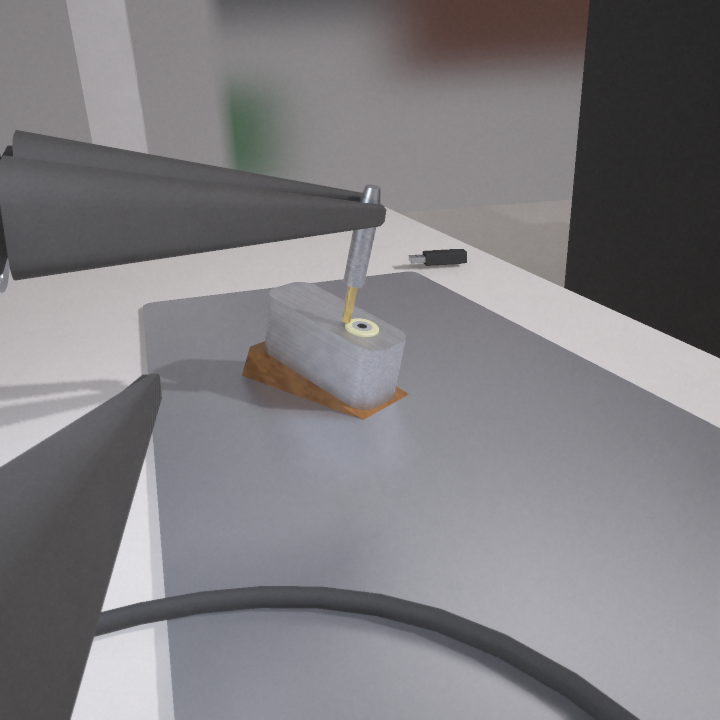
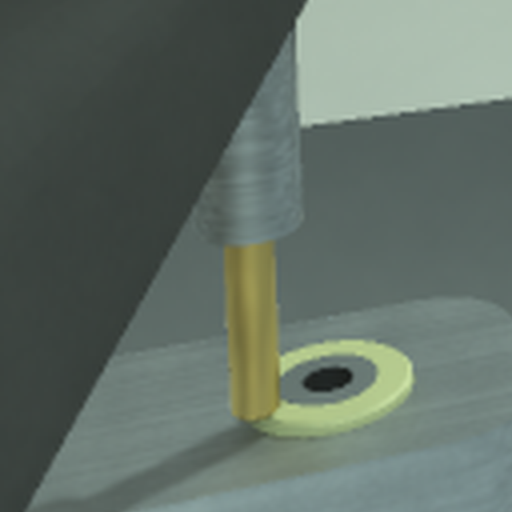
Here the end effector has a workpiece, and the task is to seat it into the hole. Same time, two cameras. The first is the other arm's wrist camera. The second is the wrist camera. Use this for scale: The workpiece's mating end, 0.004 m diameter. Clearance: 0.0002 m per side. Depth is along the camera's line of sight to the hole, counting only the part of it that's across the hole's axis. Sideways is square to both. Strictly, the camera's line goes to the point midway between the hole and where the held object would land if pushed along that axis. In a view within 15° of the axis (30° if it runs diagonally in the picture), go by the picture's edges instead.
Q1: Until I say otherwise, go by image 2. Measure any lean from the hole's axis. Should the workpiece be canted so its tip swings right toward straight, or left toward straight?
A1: Right
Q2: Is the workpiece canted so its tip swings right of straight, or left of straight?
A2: Left
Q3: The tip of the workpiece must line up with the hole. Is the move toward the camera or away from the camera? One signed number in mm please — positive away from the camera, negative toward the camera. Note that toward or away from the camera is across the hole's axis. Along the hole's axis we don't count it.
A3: +4
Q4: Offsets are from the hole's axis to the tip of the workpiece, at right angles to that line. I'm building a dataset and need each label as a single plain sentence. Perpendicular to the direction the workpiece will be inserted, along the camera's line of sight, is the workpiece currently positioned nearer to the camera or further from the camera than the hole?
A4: It is positioned nearer to the camera.
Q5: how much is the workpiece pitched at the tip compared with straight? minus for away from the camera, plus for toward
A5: +2°
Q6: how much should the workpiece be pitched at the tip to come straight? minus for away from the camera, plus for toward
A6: -2°
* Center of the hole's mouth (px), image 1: [362, 326]
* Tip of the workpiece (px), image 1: [345, 322]
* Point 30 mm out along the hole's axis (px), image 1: [373, 259]
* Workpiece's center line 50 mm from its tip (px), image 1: [369, 206]
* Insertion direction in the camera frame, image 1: [-0.14, 0.85, 0.51]
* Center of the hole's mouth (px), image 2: [327, 379]
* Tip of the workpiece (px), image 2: [256, 413]
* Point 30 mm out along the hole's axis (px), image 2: [306, 74]
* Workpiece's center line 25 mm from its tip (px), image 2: [244, 147]
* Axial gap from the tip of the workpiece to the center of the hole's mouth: 0 mm
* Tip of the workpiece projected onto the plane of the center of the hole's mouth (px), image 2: [256, 415]
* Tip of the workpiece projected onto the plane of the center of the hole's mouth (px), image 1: [345, 322]
